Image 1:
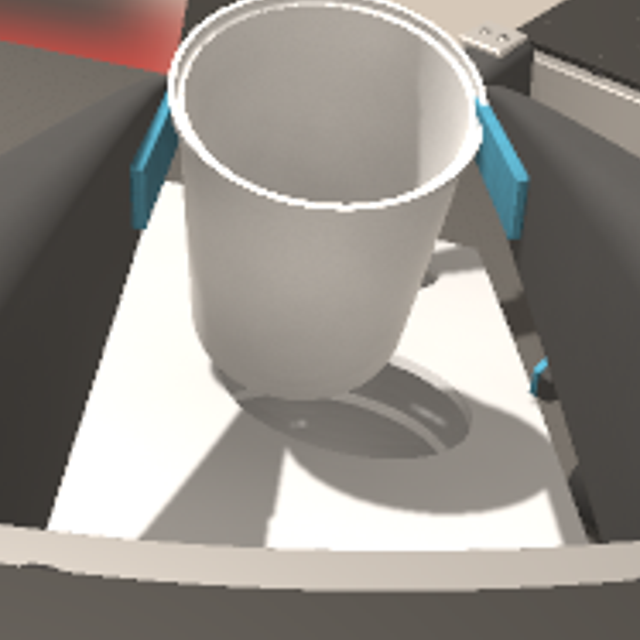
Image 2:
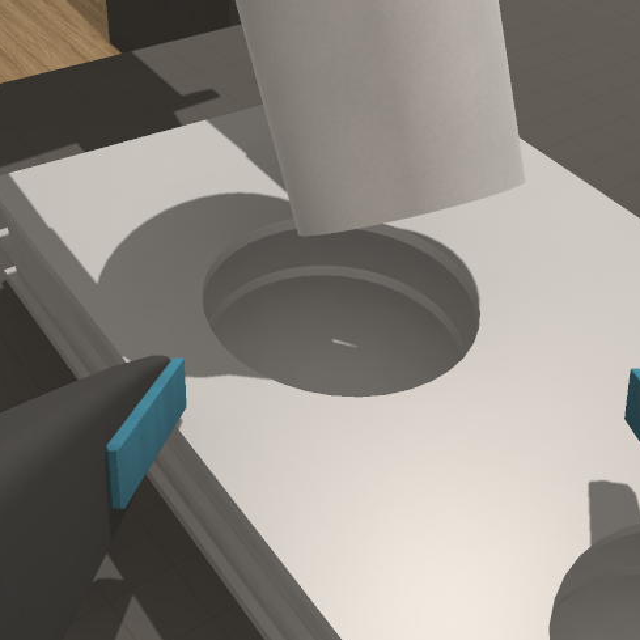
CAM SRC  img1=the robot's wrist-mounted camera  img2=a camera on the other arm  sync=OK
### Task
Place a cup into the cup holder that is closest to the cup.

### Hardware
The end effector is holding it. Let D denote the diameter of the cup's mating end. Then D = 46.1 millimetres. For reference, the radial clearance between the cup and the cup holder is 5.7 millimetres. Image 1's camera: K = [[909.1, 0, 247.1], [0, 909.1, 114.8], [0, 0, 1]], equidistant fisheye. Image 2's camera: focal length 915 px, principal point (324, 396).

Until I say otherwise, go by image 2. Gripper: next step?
Tilt the cup's rear end 21 degrees right and 29 degrees toward the camera, pivoting on its leading end. Shift the cup 10.9 mm left and 10.0 mm toward the camera. Then guide it straight in.
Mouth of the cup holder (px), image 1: (347, 390)
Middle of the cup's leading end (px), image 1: (298, 305)
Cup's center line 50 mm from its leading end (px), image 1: (321, 146)
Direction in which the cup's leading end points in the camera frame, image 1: [-0.04, 0.71, 0.70]
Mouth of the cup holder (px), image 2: (342, 296)
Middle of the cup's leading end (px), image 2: (409, 207)
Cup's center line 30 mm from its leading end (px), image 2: (377, 52)
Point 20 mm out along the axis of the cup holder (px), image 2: (352, 216)
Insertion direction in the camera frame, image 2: [-0.08, 0.69, 0.72]
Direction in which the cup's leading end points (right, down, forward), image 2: [0.23, 0.94, 0.25]
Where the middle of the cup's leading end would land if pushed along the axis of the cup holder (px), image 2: (397, 274)
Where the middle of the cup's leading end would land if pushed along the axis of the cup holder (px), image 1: (282, 375)
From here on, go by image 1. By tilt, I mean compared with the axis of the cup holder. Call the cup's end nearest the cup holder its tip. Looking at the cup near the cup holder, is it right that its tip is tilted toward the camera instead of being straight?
No
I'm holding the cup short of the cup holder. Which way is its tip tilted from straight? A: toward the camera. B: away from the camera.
B
